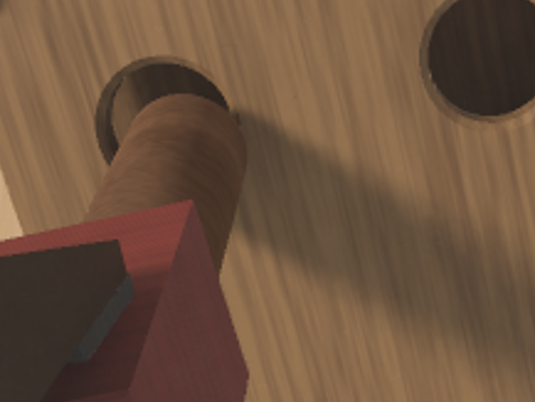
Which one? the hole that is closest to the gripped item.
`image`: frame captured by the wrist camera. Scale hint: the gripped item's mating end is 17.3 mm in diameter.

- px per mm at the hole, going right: 6.9
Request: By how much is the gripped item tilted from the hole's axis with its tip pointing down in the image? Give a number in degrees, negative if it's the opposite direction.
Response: -6
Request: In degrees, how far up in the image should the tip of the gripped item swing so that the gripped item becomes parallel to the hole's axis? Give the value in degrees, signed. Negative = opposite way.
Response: -6
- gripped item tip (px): [187, 153]
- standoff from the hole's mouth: 0.35 cm
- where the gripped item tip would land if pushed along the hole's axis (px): [190, 148]
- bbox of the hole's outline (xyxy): [103, 64, 232, 193]
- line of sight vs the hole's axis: 15°
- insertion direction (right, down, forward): [-0.02, -0.41, 0.91]
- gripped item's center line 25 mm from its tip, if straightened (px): [157, 198]
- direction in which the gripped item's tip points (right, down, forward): [-0.04, -0.51, 0.86]
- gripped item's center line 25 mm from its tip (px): [163, 217]
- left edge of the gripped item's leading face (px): [126, 154]
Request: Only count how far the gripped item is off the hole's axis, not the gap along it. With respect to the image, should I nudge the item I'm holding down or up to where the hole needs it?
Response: up
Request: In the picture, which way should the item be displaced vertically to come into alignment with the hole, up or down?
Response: Up
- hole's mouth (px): [168, 130]
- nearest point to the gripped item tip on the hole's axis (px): [164, 135]
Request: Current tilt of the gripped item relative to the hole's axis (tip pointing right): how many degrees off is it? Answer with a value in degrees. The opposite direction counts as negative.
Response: -1
